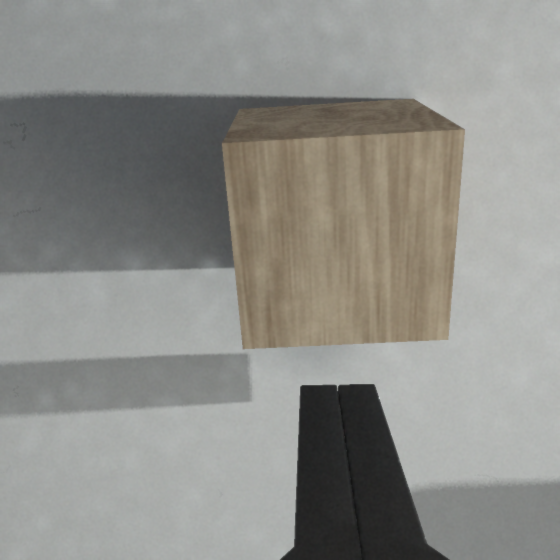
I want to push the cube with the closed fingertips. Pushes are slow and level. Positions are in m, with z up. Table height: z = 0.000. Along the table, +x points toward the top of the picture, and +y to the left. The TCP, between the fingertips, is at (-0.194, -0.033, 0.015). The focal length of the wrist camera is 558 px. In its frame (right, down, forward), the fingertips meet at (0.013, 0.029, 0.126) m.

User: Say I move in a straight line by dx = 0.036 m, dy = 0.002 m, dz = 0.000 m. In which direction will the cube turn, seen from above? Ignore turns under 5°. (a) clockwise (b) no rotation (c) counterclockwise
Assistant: b
